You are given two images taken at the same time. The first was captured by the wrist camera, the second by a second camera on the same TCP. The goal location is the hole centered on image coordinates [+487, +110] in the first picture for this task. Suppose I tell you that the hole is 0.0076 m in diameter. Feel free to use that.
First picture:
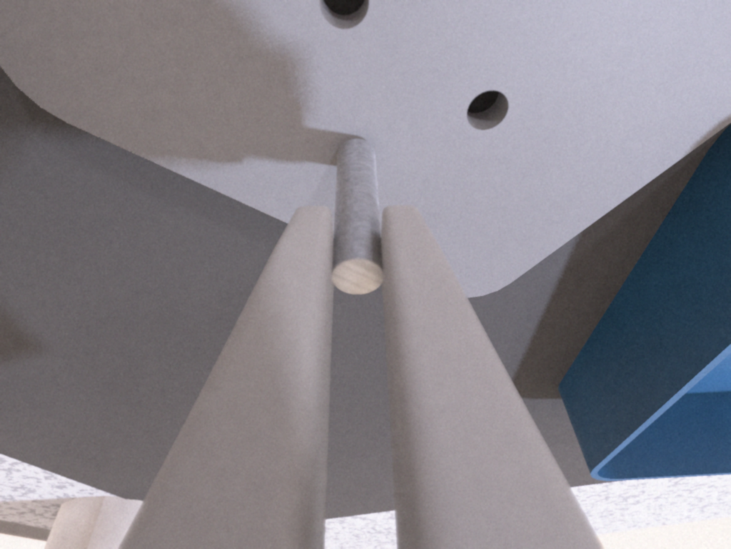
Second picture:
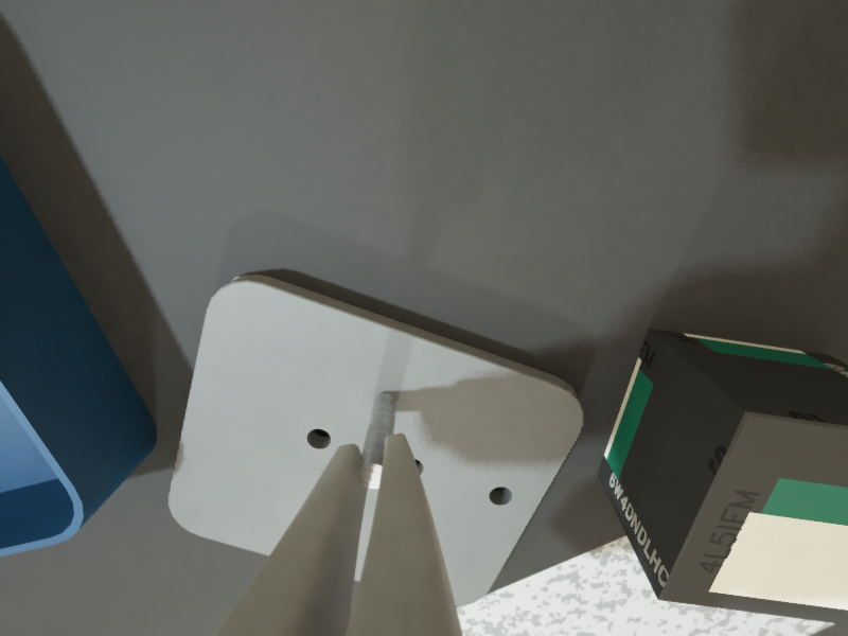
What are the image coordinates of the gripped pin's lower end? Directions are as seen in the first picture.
(356, 156)
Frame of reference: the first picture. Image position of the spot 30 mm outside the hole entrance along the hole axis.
(539, 215)
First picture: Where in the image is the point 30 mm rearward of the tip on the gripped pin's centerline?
(357, 266)
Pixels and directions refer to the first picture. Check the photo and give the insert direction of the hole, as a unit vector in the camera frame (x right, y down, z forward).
[-0.04, -0.74, 0.67]
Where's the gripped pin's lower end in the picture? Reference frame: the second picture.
(384, 403)
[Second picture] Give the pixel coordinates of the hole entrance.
(318, 439)
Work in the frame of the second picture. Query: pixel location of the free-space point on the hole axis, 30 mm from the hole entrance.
(290, 509)
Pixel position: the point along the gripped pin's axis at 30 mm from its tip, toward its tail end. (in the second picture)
(374, 470)
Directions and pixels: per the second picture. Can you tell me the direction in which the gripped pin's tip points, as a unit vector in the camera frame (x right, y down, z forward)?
[0.00, -0.36, 0.93]
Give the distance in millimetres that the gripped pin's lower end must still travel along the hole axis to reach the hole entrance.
1 mm
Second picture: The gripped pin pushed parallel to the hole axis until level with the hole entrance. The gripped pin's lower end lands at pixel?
(385, 401)
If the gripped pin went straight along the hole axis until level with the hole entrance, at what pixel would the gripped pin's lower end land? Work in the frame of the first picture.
(356, 152)
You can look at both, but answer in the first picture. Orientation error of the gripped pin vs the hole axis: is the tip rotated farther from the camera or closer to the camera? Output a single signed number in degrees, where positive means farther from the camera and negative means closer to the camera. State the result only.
1
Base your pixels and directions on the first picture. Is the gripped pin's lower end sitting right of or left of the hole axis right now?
left
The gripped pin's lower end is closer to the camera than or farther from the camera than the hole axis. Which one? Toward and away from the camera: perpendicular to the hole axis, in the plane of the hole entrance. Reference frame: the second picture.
closer
